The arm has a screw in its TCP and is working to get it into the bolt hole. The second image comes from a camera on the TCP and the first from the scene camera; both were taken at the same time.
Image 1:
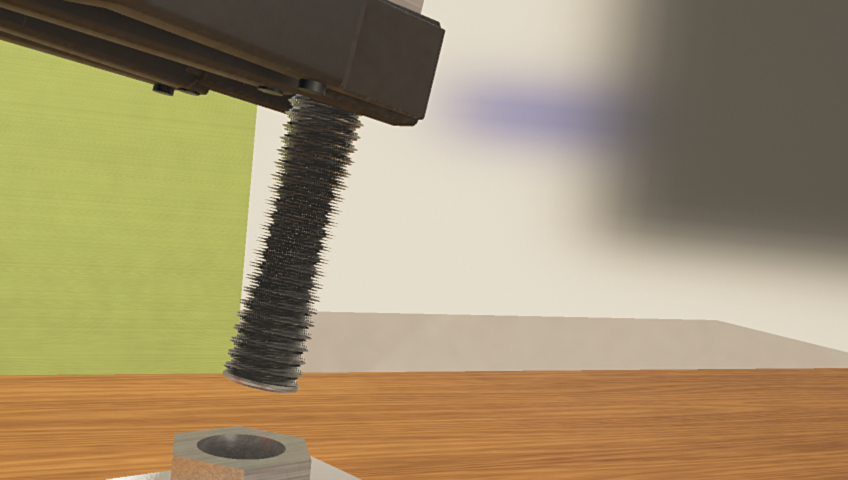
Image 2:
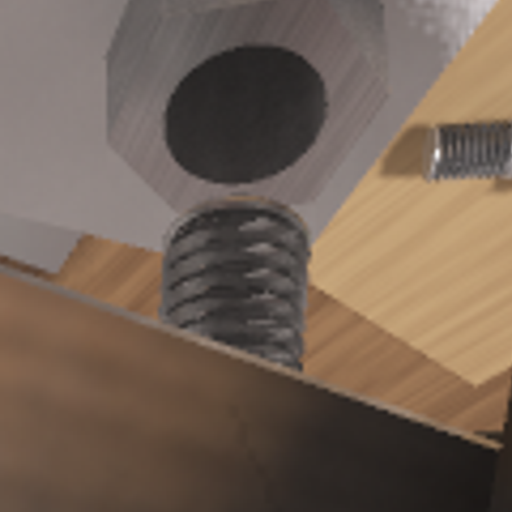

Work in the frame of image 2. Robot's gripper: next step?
Swing the screw's rear end 6° right and 8° closer to the camera, pivoting on its leading end. Shift the screw 1.3 mm right and 3.1 mm closer to the camera. Then slide it straight in.
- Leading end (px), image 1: (259, 383)
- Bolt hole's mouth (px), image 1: (241, 446)
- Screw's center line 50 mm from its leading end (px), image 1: (319, 139)
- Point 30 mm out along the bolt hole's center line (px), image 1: (254, 295)
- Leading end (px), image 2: (237, 239)
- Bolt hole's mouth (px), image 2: (244, 119)
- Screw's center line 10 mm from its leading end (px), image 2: (230, 328)
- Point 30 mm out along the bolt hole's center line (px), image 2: (254, 364)
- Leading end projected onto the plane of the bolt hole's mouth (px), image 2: (233, 145)
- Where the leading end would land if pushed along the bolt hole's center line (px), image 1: (254, 443)
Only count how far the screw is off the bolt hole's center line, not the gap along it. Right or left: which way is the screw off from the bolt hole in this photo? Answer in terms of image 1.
It's off to the right.
